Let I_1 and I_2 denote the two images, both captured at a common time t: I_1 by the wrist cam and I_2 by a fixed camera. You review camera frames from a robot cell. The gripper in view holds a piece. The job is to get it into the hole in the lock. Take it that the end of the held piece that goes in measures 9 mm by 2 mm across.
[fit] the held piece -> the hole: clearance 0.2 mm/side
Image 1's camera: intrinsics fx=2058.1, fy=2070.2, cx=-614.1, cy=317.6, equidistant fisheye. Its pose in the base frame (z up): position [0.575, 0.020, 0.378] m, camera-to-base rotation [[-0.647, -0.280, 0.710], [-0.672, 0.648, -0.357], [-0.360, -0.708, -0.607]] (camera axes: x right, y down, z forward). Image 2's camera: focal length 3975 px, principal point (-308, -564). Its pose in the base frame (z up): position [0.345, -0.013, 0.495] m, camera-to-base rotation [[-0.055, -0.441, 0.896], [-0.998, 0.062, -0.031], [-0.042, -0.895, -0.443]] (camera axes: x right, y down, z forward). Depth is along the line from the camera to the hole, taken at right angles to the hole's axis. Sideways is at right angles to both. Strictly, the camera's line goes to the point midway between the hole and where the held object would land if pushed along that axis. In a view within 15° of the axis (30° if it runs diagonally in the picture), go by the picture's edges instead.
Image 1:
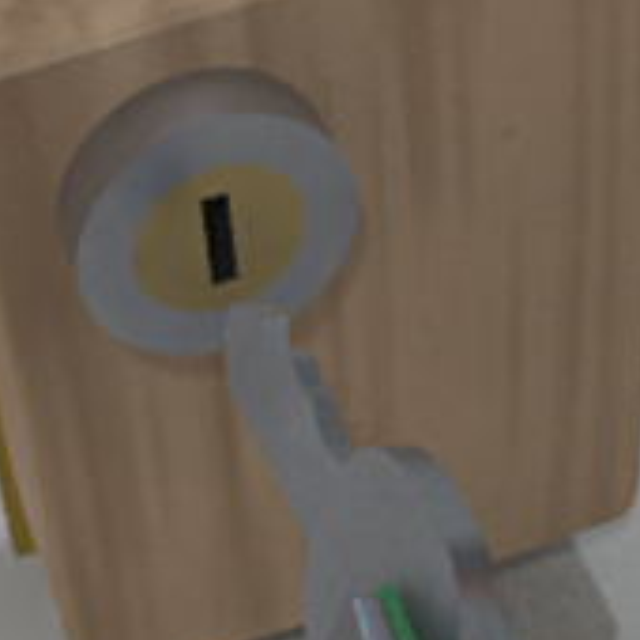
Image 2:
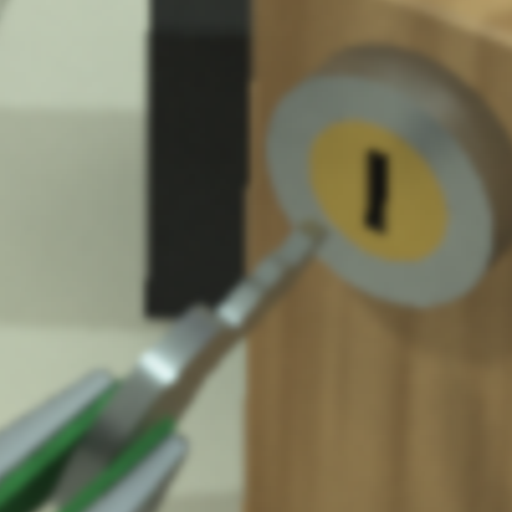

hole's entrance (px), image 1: (219, 239)
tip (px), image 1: (240, 315)
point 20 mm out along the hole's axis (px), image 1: (303, 410)
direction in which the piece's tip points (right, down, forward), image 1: [-0.06, -0.63, 0.77]
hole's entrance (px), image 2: (377, 191)
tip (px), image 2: (316, 233)
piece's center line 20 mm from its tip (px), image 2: (204, 349)
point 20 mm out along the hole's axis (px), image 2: (261, 300)
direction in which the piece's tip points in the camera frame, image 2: [0.60, -0.38, 0.70]
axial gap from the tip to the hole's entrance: 8.8 mm
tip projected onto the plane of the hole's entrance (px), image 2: (365, 186)
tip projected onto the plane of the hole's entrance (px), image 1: (205, 244)

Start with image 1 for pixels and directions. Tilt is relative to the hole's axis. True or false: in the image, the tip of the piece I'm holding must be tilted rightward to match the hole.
True

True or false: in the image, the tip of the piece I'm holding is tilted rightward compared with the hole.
False

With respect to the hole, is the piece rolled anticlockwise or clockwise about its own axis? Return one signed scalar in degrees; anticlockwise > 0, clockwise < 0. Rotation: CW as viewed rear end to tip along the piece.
-21

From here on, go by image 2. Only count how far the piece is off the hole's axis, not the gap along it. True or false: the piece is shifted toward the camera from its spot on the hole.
False
